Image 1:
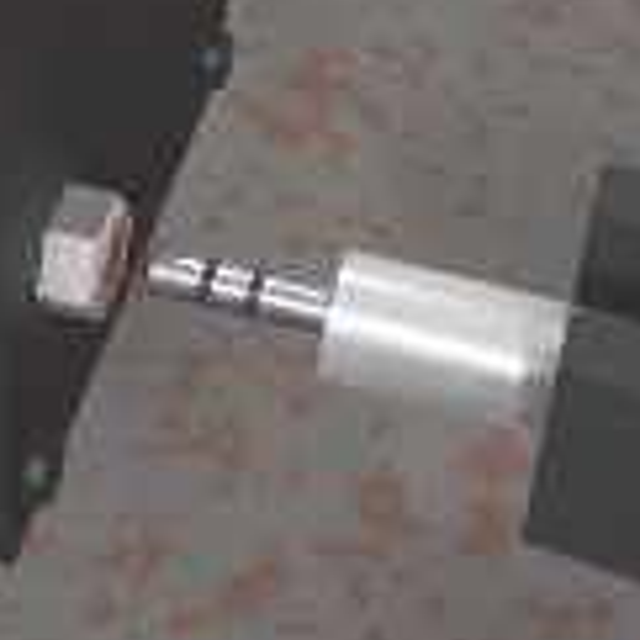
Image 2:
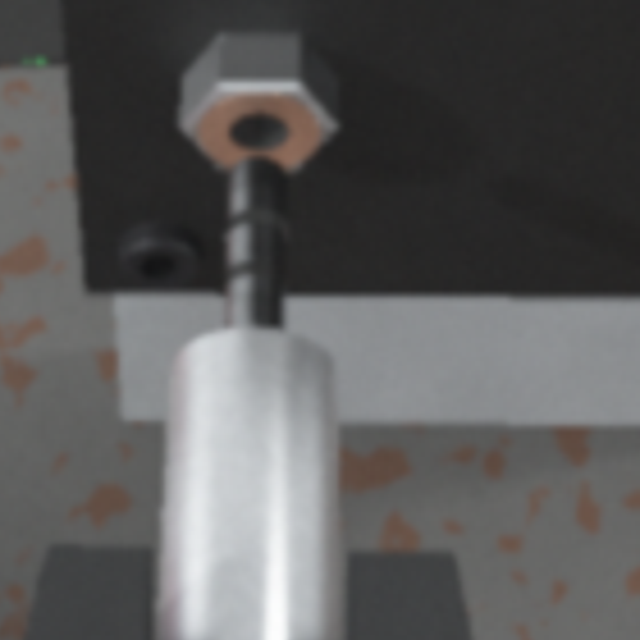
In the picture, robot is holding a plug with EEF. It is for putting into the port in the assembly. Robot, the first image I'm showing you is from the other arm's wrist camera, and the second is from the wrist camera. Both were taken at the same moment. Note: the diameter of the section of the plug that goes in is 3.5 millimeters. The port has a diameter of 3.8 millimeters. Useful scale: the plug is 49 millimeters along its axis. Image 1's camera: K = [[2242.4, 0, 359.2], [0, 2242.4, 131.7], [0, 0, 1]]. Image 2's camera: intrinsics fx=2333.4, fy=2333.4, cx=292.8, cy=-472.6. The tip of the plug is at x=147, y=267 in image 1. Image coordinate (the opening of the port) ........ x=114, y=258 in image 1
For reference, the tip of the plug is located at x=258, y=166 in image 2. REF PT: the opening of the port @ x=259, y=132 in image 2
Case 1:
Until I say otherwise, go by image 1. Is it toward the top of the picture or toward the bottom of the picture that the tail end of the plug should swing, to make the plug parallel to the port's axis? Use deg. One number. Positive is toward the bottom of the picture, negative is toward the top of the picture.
-1
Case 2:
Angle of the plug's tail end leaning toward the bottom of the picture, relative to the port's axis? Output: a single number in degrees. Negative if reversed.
1
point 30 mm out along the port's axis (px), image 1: x=519, y=350
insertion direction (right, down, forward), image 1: [-0.97, -0.21, 0.11]
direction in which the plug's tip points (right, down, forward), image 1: [-0.97, -0.23, 0.09]
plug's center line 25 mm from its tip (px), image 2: x=250, y=564
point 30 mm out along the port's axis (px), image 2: x=249, y=602
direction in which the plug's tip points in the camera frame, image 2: [0.01, -0.63, 0.78]
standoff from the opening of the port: 2.5 mm
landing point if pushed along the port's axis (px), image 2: x=259, y=133
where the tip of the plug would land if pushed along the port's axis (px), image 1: x=114, y=260
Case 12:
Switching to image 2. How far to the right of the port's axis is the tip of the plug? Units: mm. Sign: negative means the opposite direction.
0.0
